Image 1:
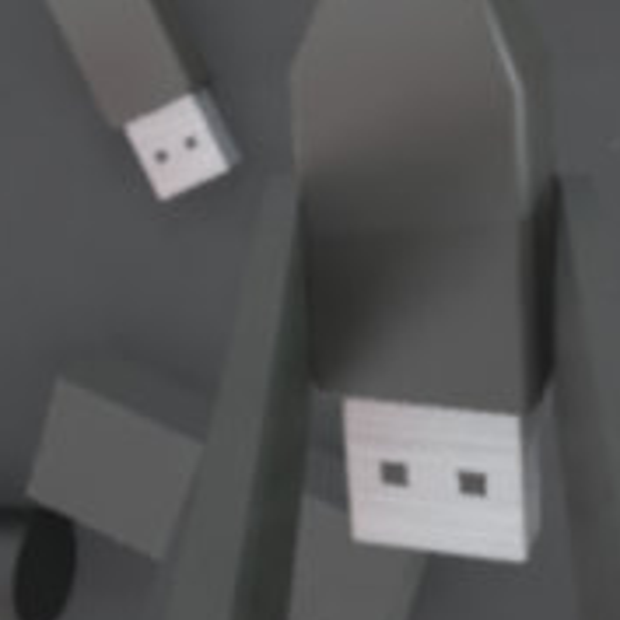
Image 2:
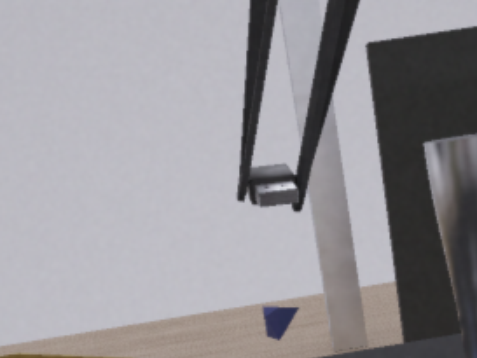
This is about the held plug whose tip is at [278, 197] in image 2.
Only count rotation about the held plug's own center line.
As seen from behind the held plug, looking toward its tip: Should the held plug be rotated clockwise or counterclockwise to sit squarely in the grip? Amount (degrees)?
counterclockwise, 17°
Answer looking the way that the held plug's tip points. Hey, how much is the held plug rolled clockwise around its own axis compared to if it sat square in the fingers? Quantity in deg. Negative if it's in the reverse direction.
+17
